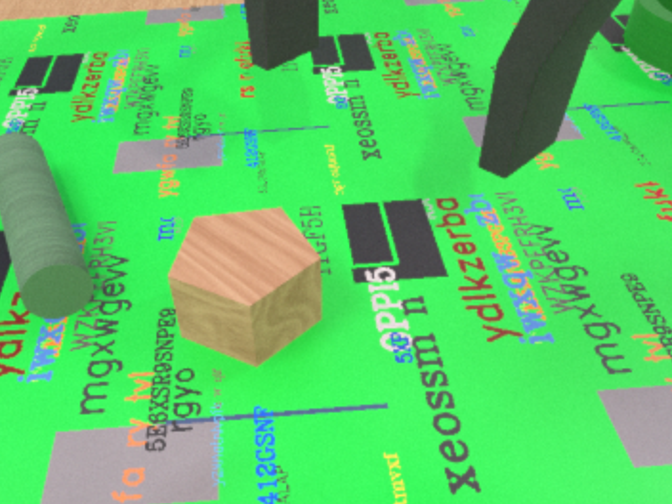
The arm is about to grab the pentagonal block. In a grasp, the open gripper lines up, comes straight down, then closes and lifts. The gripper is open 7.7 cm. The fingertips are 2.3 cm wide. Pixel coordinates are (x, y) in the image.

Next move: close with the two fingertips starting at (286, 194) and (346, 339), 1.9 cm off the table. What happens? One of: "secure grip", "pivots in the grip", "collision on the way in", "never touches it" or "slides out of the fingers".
secure grip
